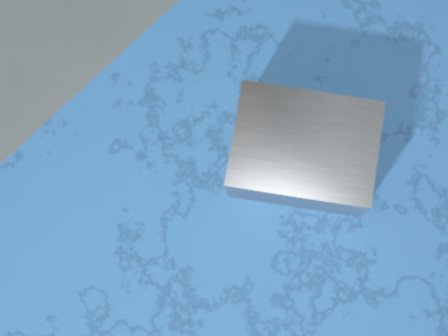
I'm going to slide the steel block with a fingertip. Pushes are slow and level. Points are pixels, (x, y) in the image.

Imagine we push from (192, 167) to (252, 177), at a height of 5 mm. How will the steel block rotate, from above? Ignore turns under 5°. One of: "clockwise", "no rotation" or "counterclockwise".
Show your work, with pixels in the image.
In the image, it goes mostly right.
The center of mass is at (303, 151). Projected to the push's height, it's at (301, 156).
The push's line passes below the center of mass.
Pushing right, below the center of mass, turns it counterclockwise.
Answer: counterclockwise
